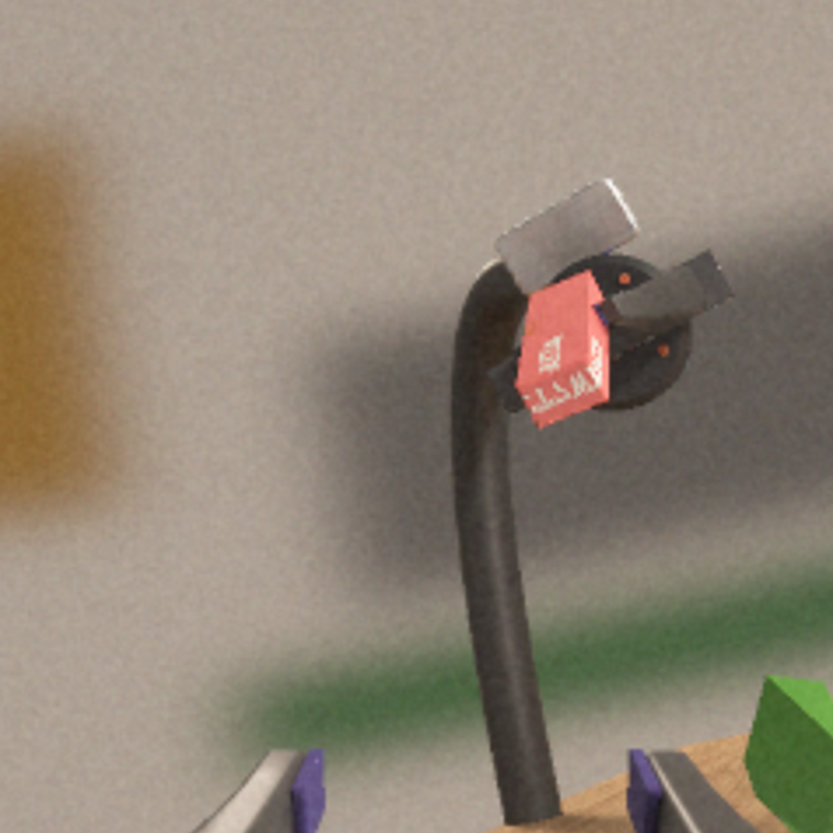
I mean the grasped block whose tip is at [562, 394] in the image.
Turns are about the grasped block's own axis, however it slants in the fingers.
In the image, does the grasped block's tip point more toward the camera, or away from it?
toward
